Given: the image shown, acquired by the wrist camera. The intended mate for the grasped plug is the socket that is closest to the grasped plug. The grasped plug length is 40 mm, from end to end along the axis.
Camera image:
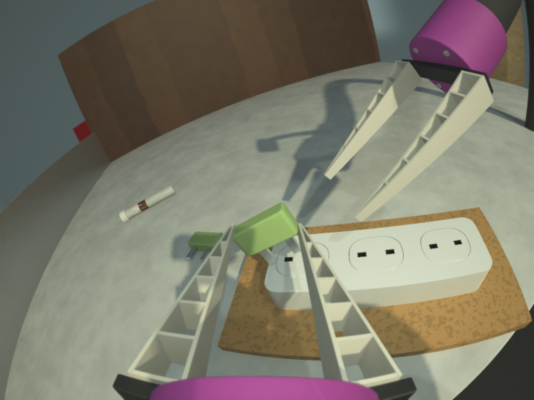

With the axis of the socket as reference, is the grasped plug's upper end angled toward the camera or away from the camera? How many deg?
away, 11°
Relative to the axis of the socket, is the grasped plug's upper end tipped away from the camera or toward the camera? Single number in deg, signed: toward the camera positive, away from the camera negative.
-11
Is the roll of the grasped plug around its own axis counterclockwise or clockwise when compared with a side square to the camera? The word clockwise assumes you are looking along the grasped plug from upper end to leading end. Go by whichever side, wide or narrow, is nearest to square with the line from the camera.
clockwise
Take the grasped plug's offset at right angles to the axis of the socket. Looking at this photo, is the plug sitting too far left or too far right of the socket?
It's sitting too far left.
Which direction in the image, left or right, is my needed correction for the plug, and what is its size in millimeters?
Right, 11 mm
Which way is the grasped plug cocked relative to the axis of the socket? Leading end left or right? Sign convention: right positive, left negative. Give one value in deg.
+16
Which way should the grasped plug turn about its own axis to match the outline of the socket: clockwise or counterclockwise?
clockwise
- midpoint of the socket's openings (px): (302, 258)
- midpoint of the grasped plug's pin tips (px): (285, 256)
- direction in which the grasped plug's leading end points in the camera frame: [0.55, 0.75, 0.36]
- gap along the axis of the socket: 9 mm
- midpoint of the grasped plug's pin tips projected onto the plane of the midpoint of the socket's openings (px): (288, 263)
